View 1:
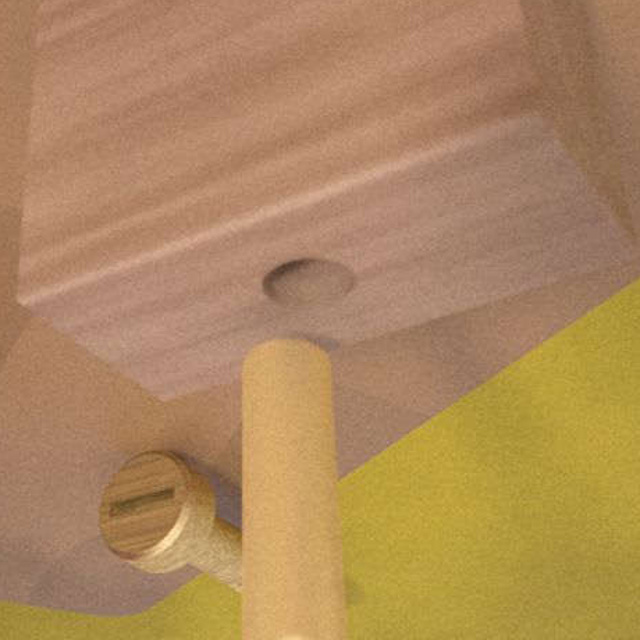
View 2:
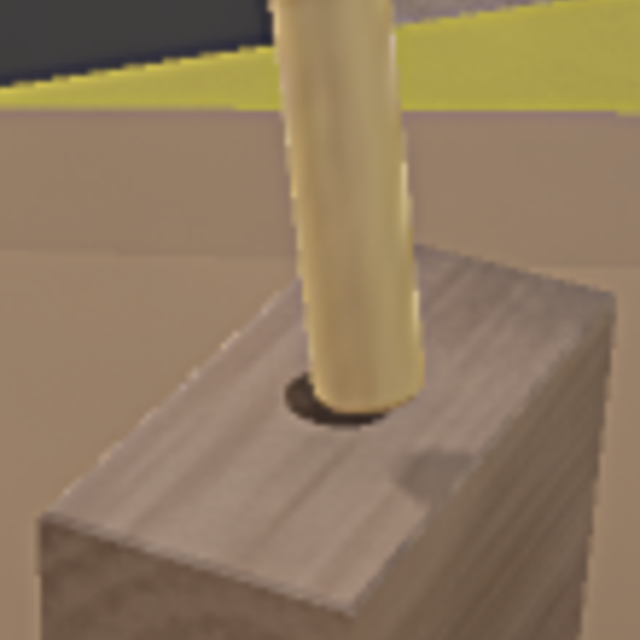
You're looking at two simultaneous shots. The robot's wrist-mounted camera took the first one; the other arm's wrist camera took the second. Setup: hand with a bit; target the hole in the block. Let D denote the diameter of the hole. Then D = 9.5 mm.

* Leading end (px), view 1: (286, 360)
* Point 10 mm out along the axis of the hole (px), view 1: (314, 372)
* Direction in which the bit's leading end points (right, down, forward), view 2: [0.10, 0.92, 0.39]
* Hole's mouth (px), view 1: (309, 283)

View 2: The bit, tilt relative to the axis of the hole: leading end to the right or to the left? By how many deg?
Right, 8°
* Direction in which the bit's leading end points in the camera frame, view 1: [0.02, -0.69, 0.72]
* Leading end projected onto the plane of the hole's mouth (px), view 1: (284, 321)

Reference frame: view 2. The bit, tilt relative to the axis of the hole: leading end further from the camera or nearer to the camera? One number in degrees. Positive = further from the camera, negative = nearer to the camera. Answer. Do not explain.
-9

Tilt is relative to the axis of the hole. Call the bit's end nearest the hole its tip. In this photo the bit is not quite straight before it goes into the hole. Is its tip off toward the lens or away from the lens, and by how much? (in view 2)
Toward the lens, 9°
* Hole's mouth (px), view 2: (340, 397)
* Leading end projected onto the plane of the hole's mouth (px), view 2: (368, 445)
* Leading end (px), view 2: (370, 396)
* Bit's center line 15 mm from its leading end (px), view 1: (290, 481)
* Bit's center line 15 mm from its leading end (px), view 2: (352, 218)
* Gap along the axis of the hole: 4.6 mm
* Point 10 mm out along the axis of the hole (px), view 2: (345, 292)

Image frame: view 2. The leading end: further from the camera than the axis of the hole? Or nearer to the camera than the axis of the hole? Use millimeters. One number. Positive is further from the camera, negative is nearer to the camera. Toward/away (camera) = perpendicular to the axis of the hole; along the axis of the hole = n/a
-7.4

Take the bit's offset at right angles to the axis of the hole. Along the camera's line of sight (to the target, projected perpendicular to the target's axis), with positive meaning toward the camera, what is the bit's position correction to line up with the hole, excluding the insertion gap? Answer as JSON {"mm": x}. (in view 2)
{"mm": -7.4}
